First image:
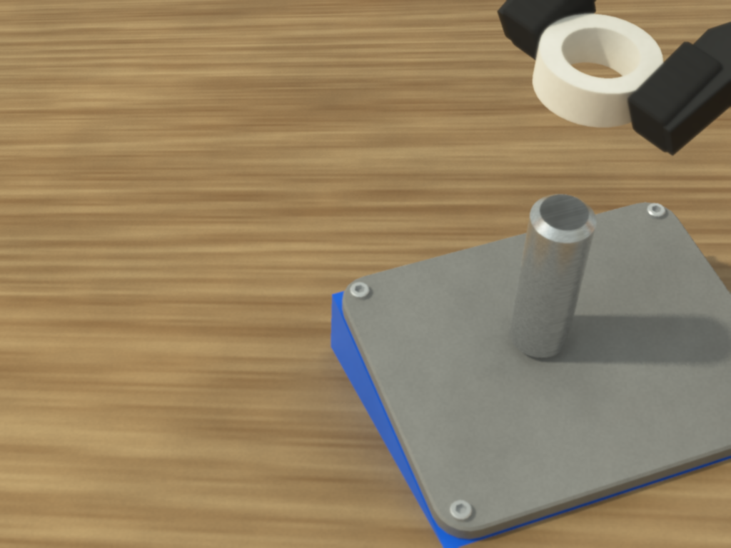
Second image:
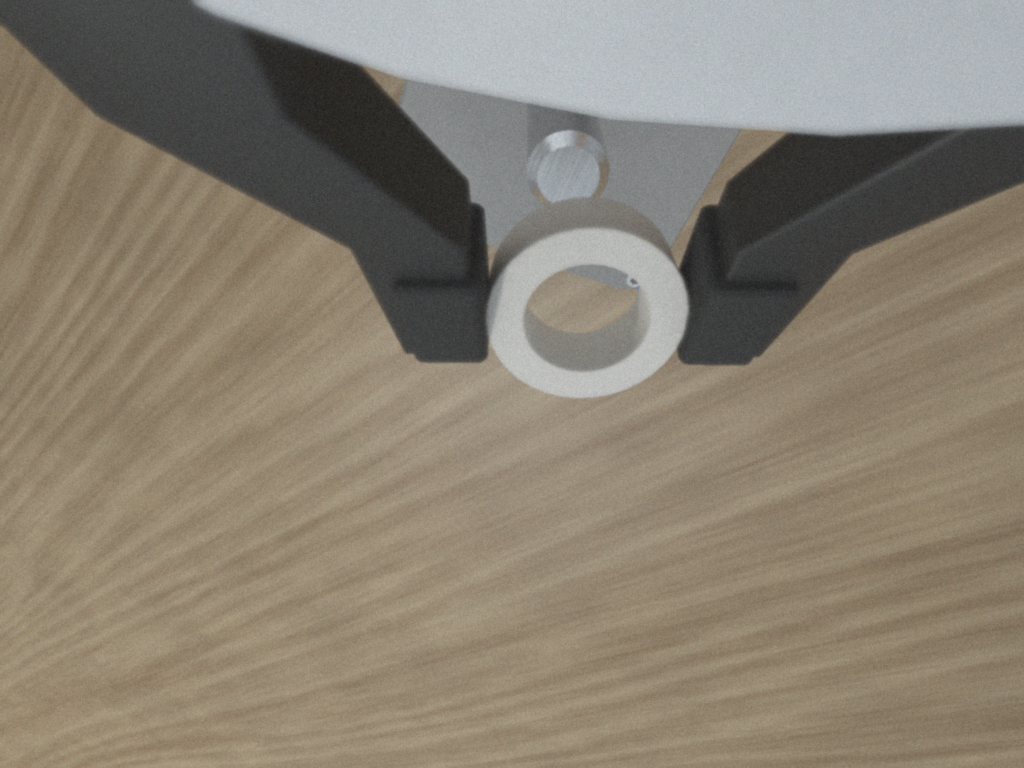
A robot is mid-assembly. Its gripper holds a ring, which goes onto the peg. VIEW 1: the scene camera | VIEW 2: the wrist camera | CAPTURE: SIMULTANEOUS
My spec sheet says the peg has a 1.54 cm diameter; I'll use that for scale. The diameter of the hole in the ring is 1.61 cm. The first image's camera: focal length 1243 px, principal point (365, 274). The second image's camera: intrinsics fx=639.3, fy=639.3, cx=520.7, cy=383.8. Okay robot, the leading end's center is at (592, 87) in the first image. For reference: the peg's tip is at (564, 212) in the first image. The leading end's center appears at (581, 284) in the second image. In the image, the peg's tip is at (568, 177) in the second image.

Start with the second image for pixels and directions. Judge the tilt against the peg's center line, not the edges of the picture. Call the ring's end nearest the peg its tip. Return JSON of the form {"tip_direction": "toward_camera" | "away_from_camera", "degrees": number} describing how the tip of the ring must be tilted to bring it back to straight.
{"tip_direction": "toward_camera", "degrees": 2}
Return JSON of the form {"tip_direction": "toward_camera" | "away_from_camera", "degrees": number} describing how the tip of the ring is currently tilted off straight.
{"tip_direction": "away_from_camera", "degrees": 2}
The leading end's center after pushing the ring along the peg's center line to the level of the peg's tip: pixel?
(567, 172)
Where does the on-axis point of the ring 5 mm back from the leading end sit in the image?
(584, 303)
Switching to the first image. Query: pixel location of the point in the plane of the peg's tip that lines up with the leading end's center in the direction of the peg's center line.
(566, 210)
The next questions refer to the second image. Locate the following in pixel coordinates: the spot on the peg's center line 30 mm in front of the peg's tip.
(578, 260)
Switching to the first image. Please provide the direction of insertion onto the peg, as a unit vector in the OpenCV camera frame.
[-0.02, 0.64, 0.77]
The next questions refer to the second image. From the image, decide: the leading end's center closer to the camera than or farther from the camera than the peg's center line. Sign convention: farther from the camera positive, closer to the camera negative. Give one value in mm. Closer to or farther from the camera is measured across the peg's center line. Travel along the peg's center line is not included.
-0.8
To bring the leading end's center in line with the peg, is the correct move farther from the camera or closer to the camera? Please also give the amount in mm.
0.8 mm farther
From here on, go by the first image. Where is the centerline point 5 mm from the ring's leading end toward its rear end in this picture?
(596, 68)
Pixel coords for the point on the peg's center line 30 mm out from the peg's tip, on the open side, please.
(584, 116)
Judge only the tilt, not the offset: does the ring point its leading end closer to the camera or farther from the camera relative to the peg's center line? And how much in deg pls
1° closer
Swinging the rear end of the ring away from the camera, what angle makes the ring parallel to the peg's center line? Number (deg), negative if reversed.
-1
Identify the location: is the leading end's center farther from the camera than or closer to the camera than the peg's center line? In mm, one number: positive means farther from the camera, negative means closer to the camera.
+0.7
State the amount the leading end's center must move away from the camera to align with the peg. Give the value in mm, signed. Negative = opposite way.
-0.7
